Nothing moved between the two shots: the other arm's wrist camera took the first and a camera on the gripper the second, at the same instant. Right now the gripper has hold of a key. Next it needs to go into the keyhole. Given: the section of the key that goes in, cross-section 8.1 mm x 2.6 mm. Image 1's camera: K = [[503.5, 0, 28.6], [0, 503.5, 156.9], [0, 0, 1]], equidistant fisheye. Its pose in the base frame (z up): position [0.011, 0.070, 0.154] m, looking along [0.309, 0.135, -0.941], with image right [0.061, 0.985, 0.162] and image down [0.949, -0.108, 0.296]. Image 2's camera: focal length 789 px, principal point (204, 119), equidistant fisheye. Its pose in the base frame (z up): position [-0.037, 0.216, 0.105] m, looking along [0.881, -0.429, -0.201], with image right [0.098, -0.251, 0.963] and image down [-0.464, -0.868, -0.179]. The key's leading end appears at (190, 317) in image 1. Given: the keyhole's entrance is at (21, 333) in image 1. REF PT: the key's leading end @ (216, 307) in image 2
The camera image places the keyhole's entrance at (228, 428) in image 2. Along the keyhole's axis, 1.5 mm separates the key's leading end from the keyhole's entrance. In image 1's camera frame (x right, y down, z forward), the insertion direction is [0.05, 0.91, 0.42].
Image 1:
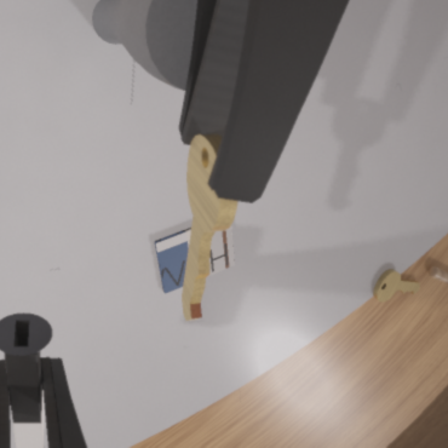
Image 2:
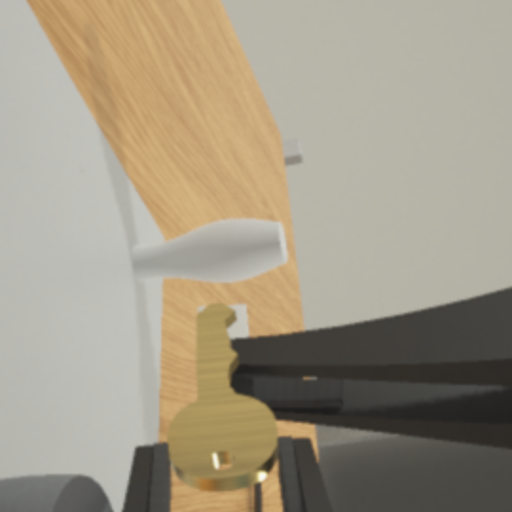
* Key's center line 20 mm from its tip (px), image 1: (202, 246)
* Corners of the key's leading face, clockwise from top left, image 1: (183, 314), (193, 312), (196, 319), (186, 321)
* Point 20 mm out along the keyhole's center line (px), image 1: (15, 263)
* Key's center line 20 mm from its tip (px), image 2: (220, 378)
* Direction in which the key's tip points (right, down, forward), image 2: [-0.02, -0.45, 0.89]
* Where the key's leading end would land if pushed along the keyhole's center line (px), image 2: (216, 303)
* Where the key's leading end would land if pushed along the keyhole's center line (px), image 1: (189, 321)

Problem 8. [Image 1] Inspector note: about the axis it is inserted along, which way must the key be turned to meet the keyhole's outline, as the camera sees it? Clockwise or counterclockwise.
clockwise

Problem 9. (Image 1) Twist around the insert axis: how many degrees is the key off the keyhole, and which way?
5°, counterclockwise

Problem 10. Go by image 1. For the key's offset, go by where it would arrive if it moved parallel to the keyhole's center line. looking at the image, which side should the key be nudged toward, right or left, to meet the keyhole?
left

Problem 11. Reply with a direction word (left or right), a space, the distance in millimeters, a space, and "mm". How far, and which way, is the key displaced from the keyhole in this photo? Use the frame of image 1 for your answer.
right 38 mm

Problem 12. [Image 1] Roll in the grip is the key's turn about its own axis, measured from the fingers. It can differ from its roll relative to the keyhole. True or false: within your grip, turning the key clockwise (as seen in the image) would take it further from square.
False

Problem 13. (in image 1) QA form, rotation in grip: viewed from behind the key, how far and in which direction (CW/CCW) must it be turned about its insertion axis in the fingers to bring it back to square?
5° CW
